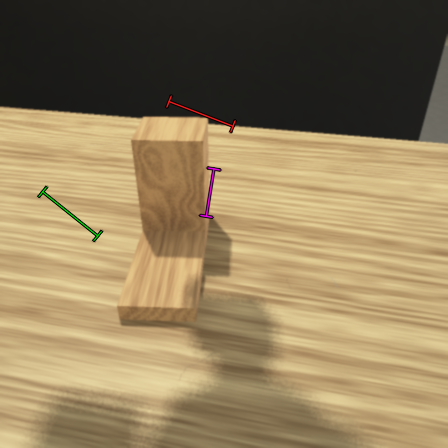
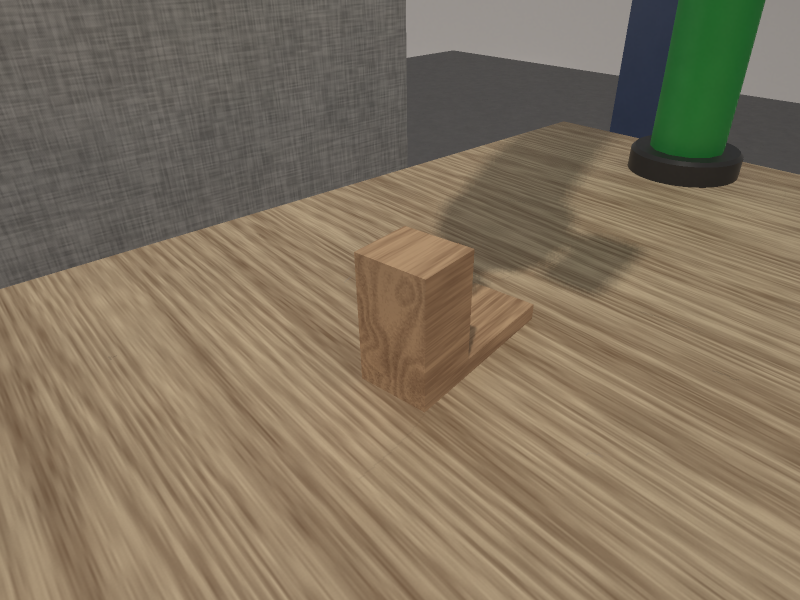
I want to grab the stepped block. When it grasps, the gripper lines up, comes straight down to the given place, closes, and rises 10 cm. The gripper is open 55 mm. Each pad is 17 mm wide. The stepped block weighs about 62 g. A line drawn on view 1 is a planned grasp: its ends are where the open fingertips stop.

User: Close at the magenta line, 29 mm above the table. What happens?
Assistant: It's held firmly, and lifts cleanly.

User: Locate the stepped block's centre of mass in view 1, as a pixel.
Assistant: (173, 199)
